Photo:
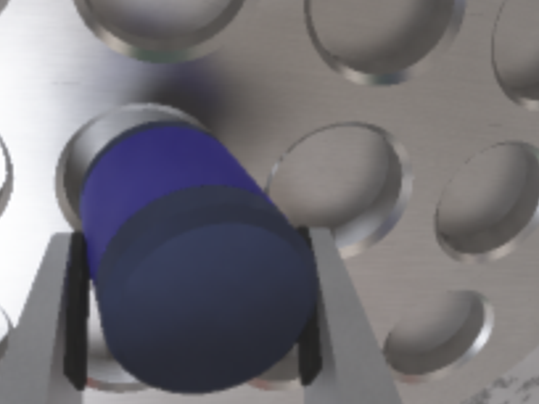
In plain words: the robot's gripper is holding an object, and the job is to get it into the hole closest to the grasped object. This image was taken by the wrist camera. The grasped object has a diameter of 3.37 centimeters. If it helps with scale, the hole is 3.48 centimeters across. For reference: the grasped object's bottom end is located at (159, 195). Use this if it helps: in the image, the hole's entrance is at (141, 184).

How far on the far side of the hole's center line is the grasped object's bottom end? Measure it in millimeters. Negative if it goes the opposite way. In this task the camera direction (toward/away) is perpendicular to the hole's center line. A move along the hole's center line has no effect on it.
-2

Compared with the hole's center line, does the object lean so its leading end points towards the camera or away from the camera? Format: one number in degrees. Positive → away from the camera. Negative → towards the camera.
+6

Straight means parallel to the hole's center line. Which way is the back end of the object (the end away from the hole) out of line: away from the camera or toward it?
Toward it

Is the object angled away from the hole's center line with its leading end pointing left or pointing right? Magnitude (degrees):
6 deg left

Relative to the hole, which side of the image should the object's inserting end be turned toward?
Right
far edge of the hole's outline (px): (153, 247)
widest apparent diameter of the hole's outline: 155 px
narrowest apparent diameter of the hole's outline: 135 px
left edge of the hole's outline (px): (65, 198)
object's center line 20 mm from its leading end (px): (180, 238)
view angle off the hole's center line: 29 deg
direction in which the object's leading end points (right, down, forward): [-0.22, -0.41, 0.89]
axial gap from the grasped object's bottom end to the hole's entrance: 10 mm
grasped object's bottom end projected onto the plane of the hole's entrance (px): (155, 172)
